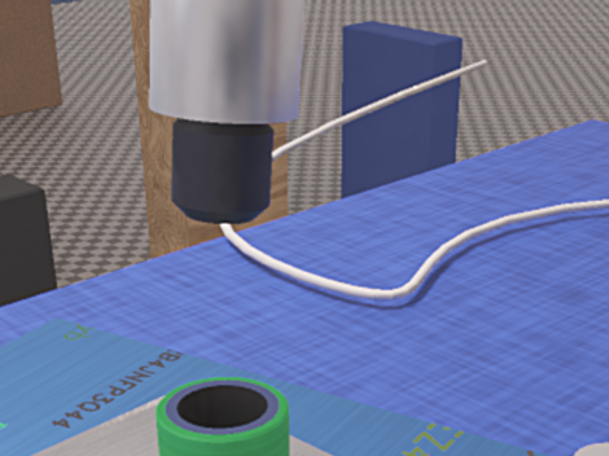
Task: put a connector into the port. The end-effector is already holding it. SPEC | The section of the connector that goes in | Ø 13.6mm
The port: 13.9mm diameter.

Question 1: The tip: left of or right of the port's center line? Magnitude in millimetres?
right, 1 mm

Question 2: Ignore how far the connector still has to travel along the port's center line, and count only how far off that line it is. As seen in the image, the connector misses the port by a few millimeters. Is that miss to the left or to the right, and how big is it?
To the right, 1 mm

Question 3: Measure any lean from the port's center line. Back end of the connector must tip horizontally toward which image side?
Left

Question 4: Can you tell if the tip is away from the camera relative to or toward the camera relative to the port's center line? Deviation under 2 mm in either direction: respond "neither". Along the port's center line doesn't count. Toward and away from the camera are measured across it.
neither

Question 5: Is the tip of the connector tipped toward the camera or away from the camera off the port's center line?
toward
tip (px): (220, 216)
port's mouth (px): (222, 406)
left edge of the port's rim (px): (176, 408)
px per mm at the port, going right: 6.6
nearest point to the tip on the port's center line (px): (212, 214)
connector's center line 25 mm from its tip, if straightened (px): (210, 25)
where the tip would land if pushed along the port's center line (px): (229, 408)
